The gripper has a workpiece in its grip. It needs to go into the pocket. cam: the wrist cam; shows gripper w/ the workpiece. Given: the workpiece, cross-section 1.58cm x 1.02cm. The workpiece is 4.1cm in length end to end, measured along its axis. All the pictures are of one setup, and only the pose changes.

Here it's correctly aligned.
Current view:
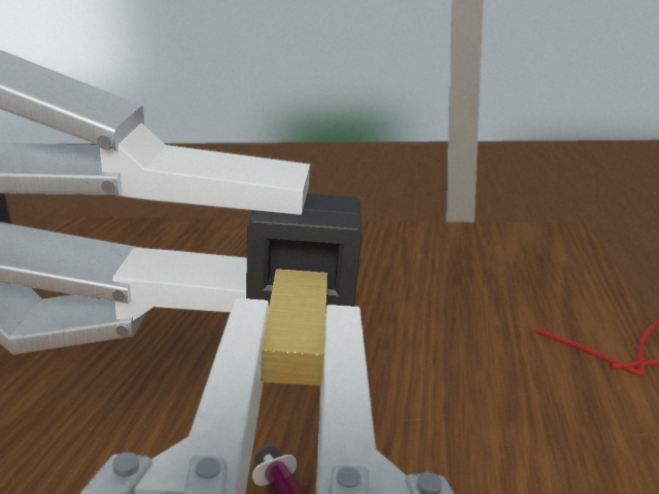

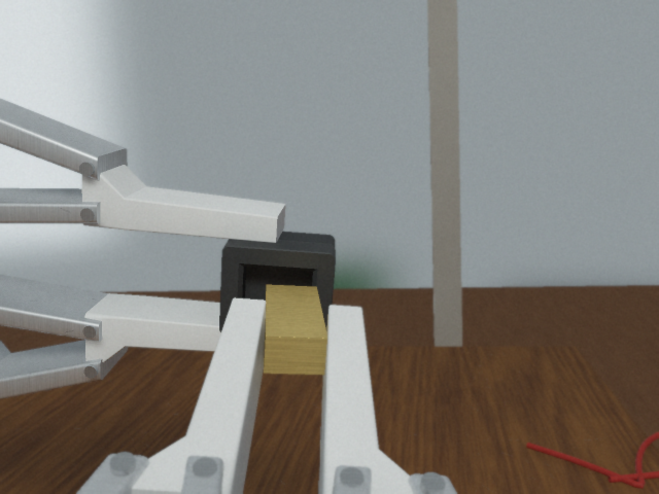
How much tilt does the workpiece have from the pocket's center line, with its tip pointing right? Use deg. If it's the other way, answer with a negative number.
-5
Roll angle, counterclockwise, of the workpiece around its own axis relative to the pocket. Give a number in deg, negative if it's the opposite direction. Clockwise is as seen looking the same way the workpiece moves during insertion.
0
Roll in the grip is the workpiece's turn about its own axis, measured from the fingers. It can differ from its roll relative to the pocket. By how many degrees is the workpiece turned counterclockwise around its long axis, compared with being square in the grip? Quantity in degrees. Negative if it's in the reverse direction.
0
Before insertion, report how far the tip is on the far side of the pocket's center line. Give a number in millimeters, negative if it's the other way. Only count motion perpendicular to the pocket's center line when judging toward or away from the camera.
-1.5
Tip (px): (290, 300)
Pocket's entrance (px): (276, 295)
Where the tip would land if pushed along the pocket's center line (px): (291, 293)
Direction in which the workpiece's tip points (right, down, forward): [-0.09, -0.26, 0.96]

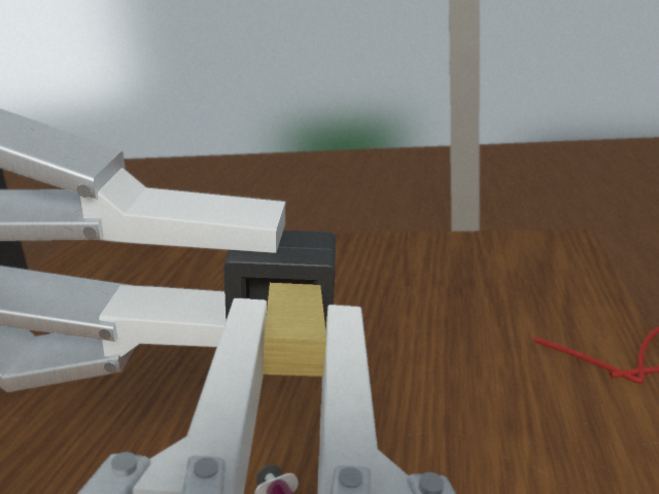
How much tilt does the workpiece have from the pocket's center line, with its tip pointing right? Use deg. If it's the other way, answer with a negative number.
-2
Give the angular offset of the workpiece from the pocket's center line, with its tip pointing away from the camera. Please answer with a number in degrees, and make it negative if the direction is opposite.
11
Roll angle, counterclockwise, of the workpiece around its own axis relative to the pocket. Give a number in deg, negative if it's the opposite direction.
-2
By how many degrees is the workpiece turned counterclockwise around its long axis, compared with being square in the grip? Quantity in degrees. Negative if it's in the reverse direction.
0
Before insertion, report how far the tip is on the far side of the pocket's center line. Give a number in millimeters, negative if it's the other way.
-9.9
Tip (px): (294, 299)
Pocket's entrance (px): (279, 303)
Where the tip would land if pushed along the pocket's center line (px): (296, 280)
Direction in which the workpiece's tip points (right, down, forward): [-0.05, -0.29, 0.96]

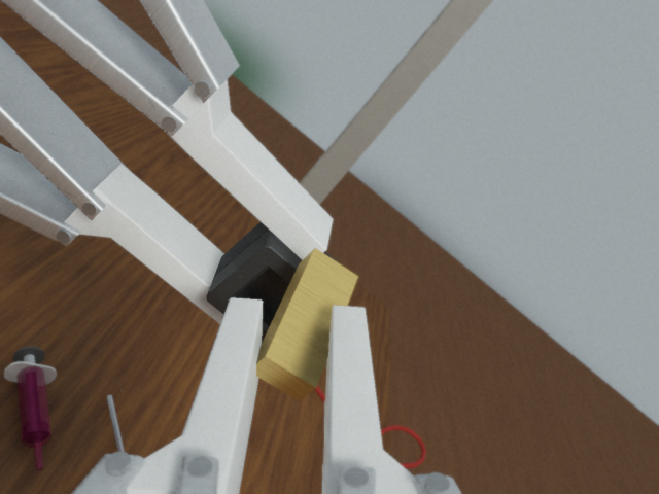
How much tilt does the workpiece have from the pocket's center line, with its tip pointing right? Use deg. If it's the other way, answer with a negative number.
12
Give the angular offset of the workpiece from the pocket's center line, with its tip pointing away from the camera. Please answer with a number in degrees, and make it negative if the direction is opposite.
-16
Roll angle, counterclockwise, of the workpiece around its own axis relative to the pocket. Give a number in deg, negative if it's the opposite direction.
12
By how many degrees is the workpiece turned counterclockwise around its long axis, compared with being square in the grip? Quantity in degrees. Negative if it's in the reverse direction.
-27
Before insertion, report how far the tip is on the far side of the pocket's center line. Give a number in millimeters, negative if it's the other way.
-21.6
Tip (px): (328, 270)
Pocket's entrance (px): (275, 306)
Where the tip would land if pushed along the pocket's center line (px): (329, 258)
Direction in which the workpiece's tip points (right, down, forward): [0.29, -0.68, 0.68]

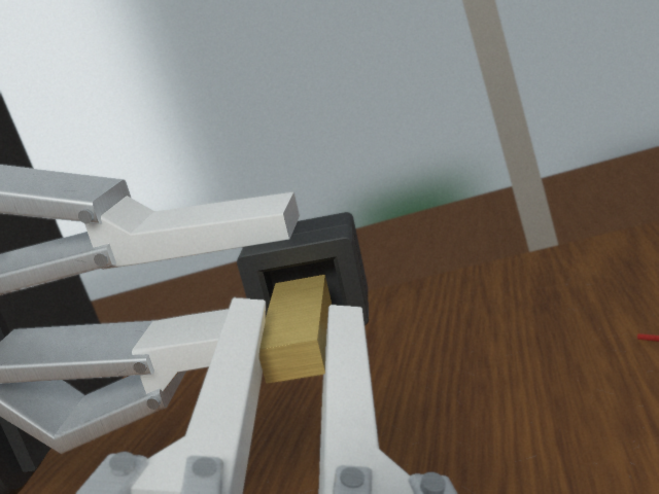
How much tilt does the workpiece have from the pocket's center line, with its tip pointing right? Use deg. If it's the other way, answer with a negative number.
0
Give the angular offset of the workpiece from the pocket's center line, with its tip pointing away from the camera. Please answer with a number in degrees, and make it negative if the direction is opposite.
0
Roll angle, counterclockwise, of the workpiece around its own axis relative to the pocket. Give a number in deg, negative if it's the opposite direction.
0
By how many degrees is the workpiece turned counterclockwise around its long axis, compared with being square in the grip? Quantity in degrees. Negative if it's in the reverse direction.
16
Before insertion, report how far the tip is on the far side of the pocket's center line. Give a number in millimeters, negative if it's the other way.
0.4
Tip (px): (303, 293)
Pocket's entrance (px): (303, 292)
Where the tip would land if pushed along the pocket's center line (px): (303, 293)
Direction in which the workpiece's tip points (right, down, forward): [0.04, -0.36, 0.93]

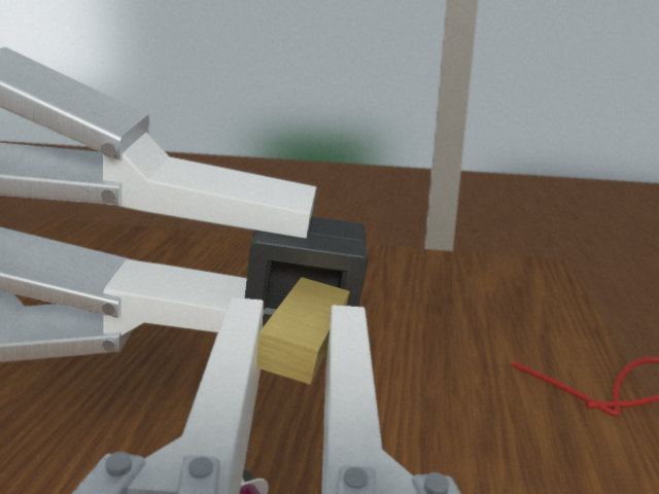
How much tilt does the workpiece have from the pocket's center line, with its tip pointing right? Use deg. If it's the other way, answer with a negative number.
13
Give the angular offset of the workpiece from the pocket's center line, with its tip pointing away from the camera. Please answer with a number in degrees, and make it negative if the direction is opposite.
8
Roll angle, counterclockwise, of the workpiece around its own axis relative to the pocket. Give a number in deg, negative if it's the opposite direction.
-3
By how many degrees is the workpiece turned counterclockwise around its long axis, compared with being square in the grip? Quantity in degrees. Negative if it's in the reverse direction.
-8
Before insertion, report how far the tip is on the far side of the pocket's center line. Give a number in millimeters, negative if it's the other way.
0.3
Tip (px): (322, 298)
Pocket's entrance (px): (303, 292)
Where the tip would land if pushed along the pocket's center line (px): (322, 294)
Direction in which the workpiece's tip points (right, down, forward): [0.22, -0.30, 0.93]

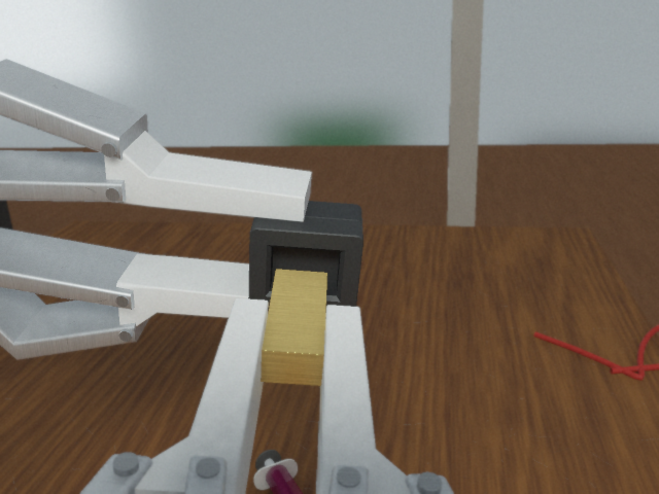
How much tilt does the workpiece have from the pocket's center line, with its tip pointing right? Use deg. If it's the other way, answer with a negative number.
0
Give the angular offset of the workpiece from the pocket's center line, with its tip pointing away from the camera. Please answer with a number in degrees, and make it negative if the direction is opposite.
0
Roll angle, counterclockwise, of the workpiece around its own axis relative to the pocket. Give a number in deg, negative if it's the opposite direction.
0
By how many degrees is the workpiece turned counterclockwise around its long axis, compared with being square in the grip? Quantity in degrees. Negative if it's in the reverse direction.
0
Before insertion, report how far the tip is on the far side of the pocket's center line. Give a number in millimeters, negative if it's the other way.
-2.9
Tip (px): (300, 284)
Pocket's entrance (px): (304, 274)
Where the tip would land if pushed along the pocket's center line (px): (302, 266)
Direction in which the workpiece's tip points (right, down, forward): [0.02, -0.47, 0.88]
